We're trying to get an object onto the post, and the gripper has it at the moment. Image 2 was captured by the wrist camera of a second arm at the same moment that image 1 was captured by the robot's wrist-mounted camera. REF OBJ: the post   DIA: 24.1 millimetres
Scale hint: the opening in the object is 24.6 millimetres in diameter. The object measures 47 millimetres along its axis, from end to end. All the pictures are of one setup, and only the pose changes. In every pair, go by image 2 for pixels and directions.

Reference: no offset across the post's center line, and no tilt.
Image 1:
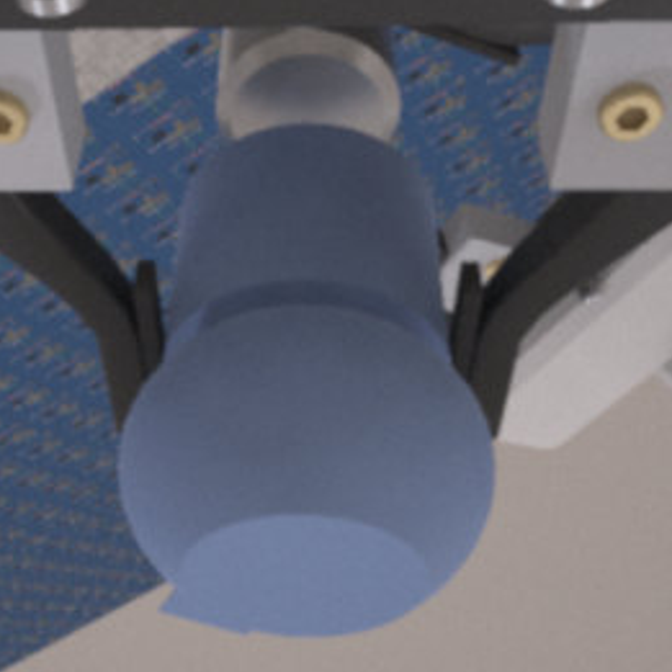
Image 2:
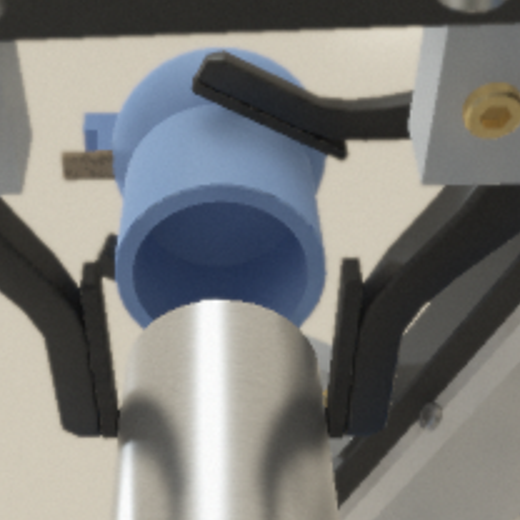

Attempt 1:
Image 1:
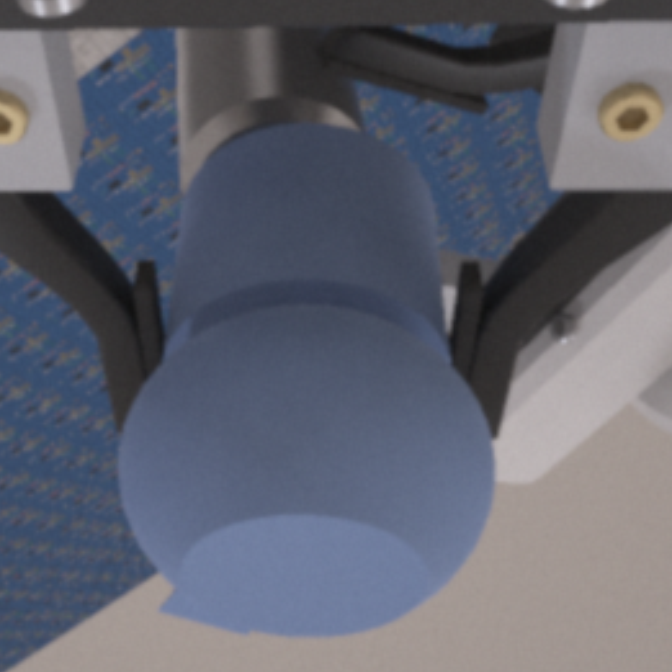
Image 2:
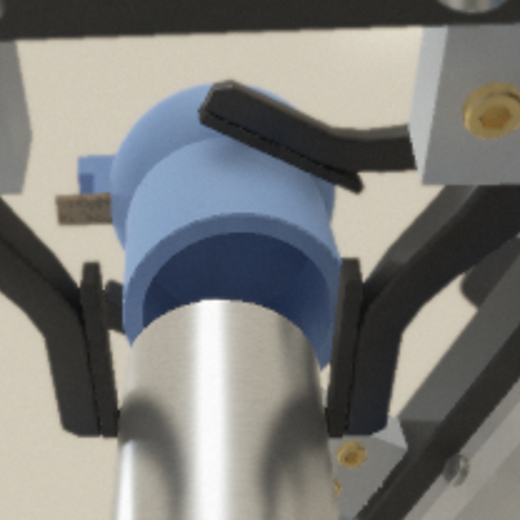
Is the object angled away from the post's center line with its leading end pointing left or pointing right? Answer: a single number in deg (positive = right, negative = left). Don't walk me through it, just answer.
3
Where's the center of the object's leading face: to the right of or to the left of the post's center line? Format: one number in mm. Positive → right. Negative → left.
2
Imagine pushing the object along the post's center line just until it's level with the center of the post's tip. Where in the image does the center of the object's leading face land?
[238, 354]
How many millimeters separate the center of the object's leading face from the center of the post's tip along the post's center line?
8 mm

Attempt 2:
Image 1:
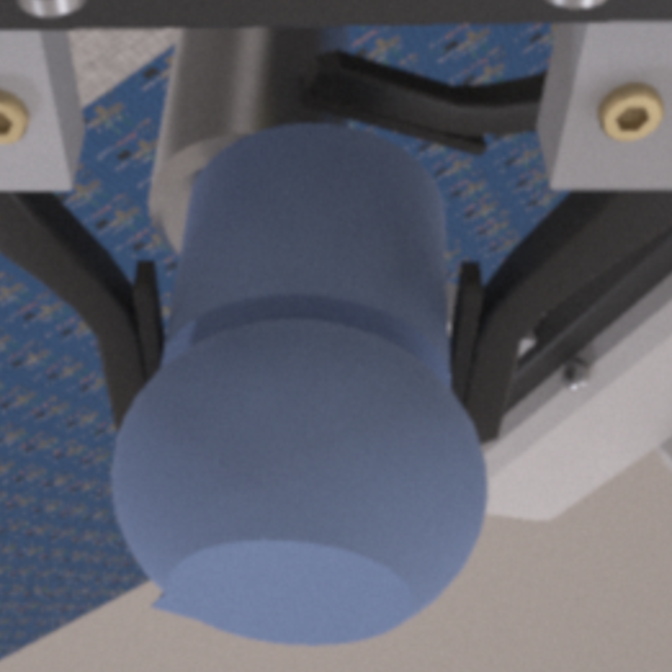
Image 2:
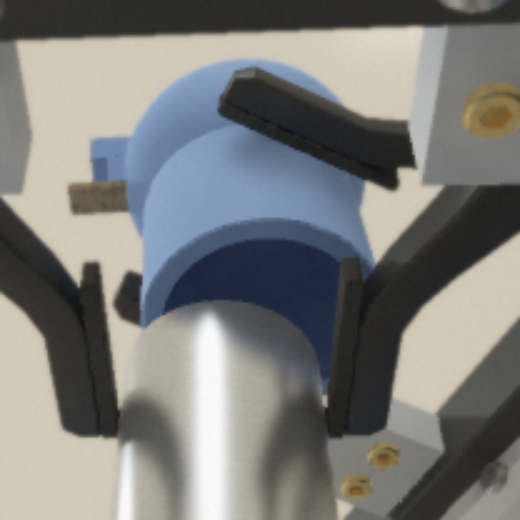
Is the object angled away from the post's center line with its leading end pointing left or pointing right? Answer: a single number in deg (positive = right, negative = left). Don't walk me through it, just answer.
2
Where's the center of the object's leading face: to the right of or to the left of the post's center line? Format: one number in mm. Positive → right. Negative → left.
5
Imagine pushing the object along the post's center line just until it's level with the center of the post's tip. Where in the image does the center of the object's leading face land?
[263, 327]
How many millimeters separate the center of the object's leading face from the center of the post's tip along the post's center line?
1 mm

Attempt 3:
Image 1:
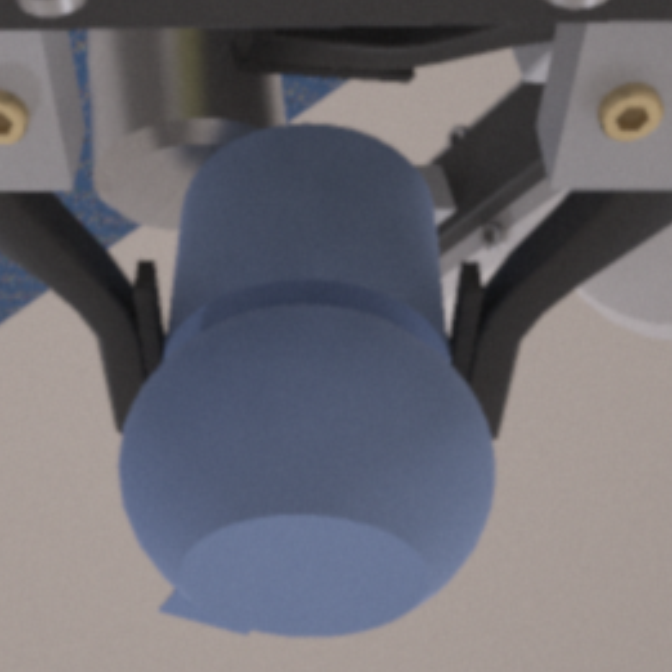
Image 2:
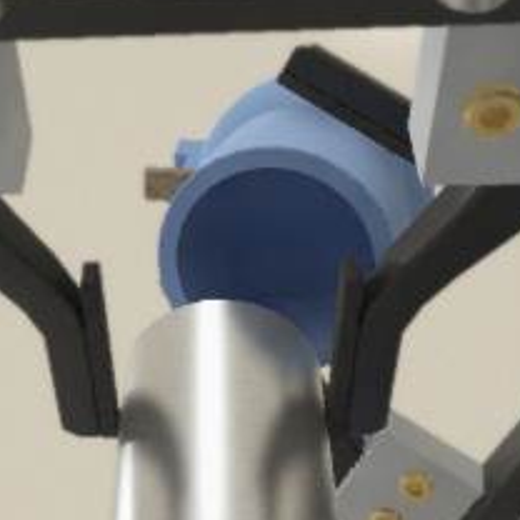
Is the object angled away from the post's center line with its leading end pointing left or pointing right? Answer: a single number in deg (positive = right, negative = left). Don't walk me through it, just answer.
-12
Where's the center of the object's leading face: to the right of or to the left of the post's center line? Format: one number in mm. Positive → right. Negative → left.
7
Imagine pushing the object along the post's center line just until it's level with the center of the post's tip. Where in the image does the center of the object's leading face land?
[275, 294]
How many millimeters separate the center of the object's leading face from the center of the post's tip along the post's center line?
6 mm

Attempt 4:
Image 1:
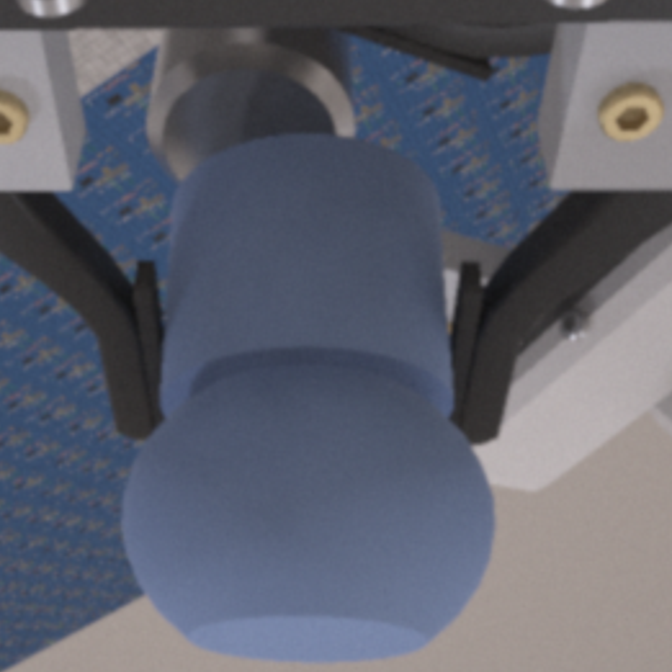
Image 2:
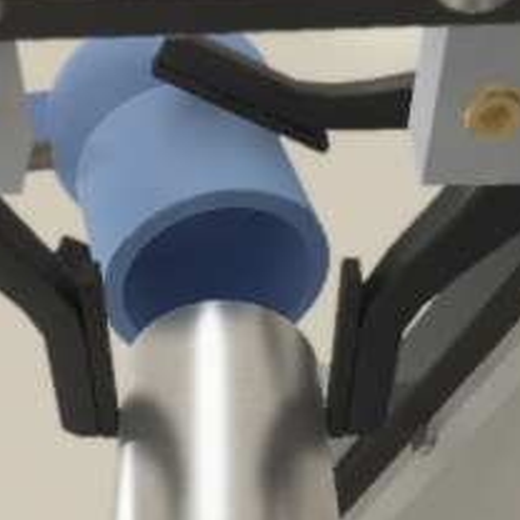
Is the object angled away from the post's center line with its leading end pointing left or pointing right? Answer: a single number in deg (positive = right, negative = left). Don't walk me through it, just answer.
13
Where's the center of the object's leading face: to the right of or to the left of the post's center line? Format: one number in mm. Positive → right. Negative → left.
0
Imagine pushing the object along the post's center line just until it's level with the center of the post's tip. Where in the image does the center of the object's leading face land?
[218, 321]
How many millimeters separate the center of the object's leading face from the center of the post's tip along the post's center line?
8 mm

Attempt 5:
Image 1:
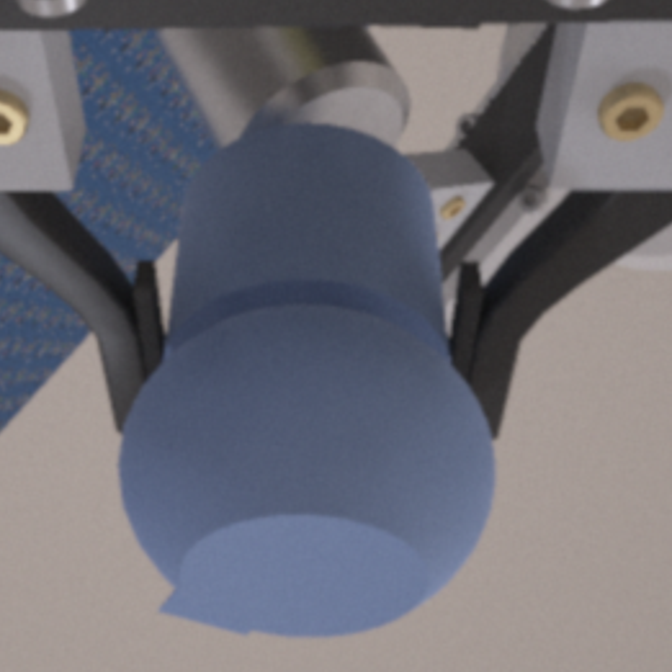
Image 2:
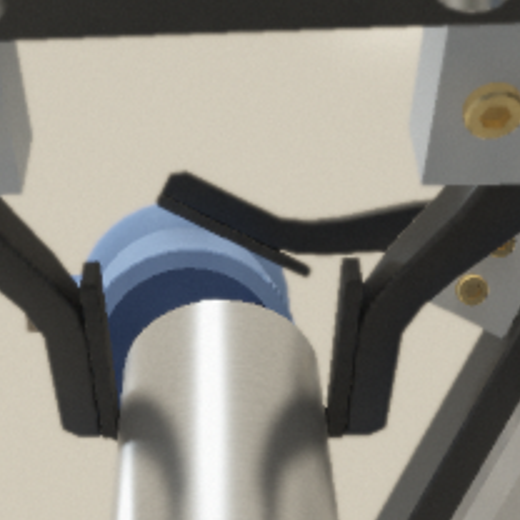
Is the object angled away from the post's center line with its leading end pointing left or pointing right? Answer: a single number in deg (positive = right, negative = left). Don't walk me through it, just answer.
3
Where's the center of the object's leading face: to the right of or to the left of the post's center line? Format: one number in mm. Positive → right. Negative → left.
-4
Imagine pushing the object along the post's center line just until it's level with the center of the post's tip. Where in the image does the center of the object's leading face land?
[188, 398]
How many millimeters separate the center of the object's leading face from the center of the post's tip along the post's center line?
8 mm
